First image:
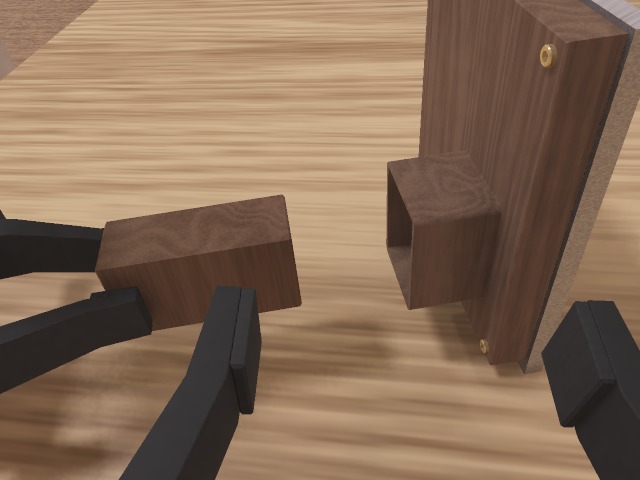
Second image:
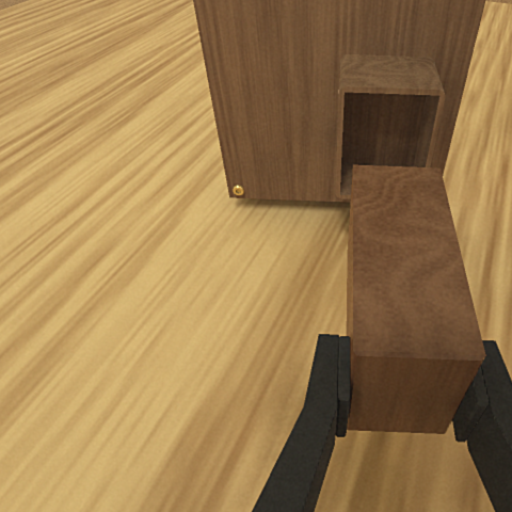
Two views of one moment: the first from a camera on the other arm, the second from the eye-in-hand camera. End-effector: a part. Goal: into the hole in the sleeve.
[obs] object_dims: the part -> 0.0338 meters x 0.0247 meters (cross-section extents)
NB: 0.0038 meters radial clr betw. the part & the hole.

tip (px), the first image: x=293, y=250
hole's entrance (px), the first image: x=398, y=236
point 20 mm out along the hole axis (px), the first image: x=345, y=245
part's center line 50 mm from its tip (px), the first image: x=156, y=272
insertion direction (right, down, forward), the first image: [0.99, -0.16, 0.06]
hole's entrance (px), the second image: x=385, y=150
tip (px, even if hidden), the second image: x=389, y=213
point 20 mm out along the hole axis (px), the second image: x=388, y=180
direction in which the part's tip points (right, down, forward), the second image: [0.03, -0.75, 0.66]
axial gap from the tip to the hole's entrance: 39 mm
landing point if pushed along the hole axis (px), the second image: x=383, y=148
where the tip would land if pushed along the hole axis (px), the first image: x=397, y=234
